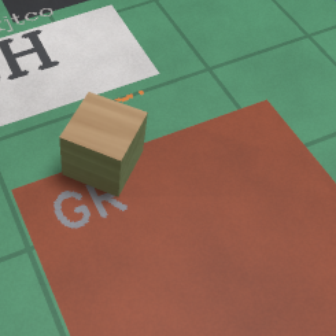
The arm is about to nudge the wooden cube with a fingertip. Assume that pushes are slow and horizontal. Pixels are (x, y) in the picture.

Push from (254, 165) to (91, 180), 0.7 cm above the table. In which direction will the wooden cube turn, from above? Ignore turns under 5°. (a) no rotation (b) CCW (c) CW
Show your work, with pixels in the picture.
In the picture, it goes mostly left.
The center of mass is at (103, 144). Projected to the push's height, it's at (103, 151).
The push's line passes below the center of mass.
Pushing left, below the center of mass, turns it clockwise.
Answer: c
